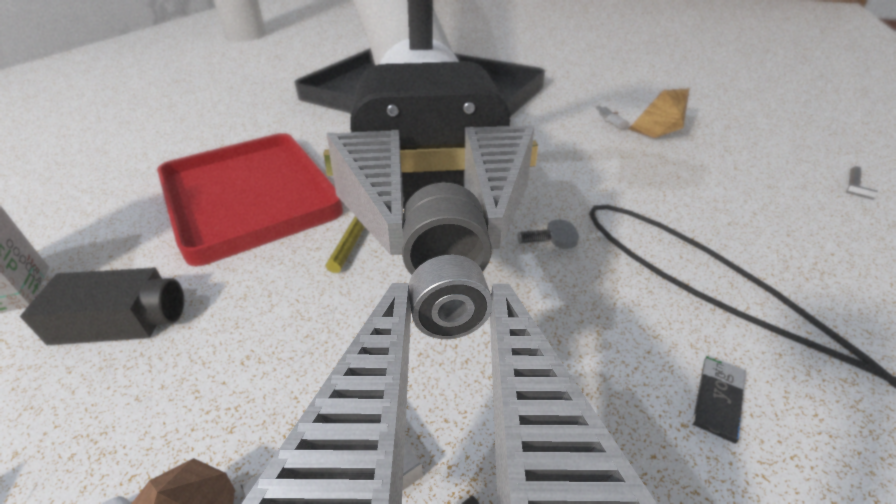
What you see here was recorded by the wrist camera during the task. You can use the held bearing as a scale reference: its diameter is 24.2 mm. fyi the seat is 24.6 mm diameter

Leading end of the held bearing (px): (446, 285)
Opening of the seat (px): (447, 254)
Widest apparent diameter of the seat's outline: 74 px
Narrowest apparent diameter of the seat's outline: 59 px
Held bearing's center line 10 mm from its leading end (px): (452, 307)
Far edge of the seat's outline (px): (450, 282)
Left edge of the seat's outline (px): (410, 258)
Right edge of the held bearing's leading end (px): (484, 279)
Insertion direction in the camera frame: [-0.07, -0.58, 0.81]
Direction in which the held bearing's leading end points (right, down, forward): [-0.17, -0.57, 0.81]
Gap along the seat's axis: 12.0 mm
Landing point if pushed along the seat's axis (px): (444, 262)

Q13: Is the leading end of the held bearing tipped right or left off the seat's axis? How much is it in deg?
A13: Left, 6°

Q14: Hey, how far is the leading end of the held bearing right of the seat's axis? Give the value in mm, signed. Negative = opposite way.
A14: -1.3

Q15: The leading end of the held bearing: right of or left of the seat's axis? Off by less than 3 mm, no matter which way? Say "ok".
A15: ok

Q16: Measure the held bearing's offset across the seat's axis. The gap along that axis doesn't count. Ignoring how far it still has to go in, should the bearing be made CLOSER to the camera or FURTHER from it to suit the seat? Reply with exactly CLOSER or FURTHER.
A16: CLOSER
